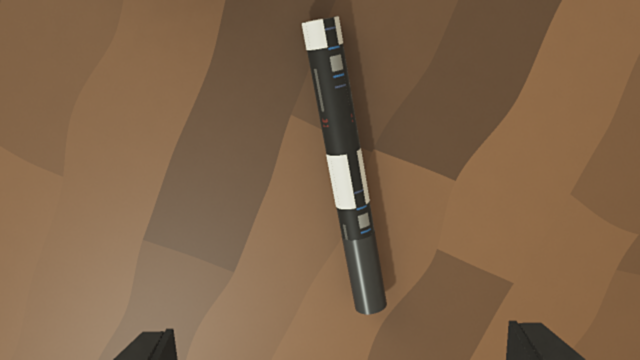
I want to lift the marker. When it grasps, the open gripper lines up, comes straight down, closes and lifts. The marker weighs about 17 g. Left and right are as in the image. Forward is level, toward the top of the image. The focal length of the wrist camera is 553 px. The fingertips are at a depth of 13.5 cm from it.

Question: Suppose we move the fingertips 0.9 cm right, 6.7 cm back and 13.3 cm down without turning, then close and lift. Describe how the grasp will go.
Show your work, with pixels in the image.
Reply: Open fingertips: (273, 308) and (430, 304)
Their height above the table: 0.5 cm
Way in: clear.
The fingers overlap it by 1.2 cm from their tips.
Width at the pads: 1.6 cm
Once gripped, the pads press on it head-on.
Weight: about 17 g
Center of mass: (347, 174), 6.8 cm horizontally from the middle of where it's gripped
The pads can hold that.
Answer: It's held firmly, and lifts cleanly.

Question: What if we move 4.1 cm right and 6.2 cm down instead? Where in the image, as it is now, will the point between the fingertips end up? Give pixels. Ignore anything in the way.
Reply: (455, 245)

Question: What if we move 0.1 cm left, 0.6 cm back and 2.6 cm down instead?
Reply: (334, 314)

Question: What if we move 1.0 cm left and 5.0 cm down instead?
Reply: (308, 259)

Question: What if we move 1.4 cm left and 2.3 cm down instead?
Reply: (290, 300)
